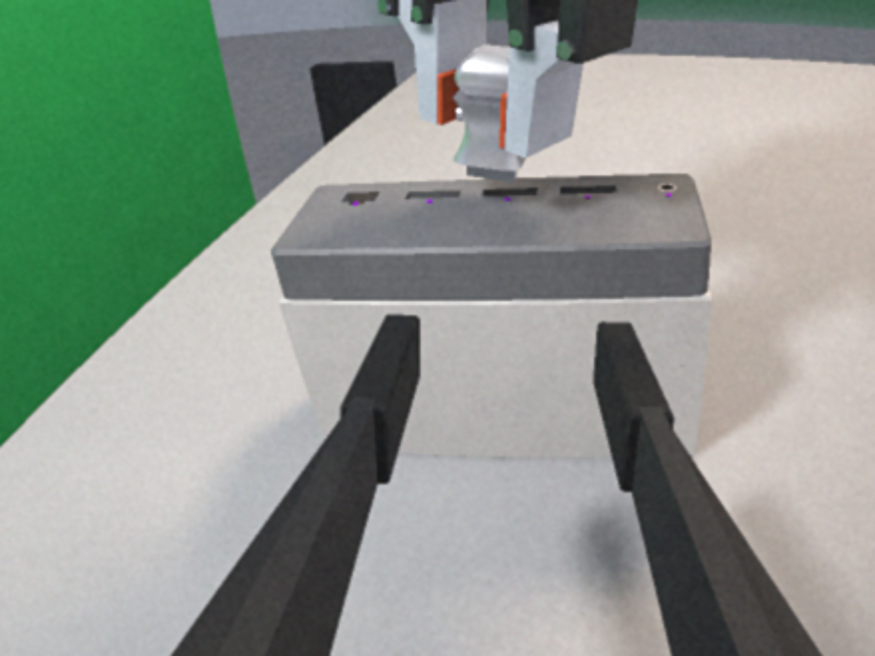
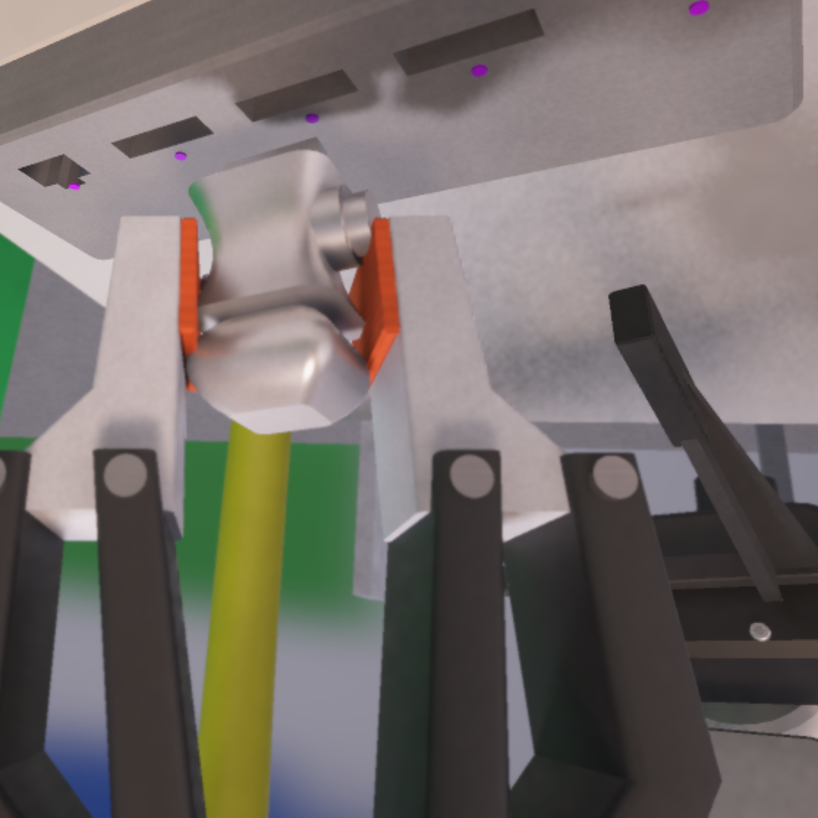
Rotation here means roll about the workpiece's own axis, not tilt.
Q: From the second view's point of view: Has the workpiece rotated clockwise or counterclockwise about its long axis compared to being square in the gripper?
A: Counterclockwise
